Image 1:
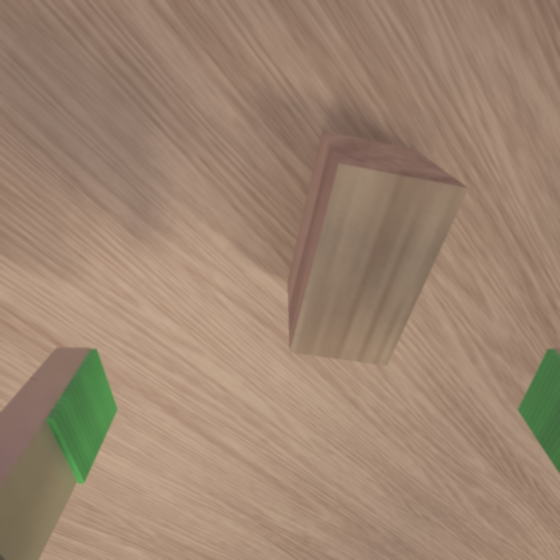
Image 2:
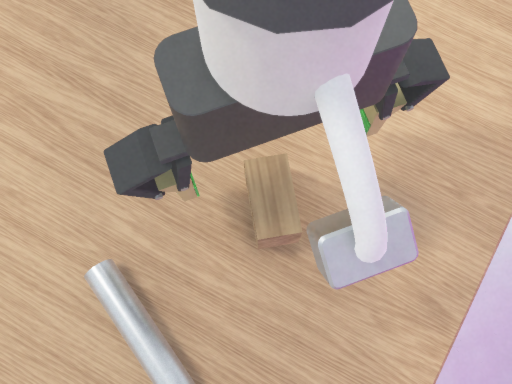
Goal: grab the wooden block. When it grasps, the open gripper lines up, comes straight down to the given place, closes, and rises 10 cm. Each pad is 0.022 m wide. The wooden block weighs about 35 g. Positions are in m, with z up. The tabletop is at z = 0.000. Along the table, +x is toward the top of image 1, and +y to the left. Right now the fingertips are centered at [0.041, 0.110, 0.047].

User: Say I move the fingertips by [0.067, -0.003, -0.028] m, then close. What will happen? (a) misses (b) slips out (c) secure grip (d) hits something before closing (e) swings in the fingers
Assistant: a
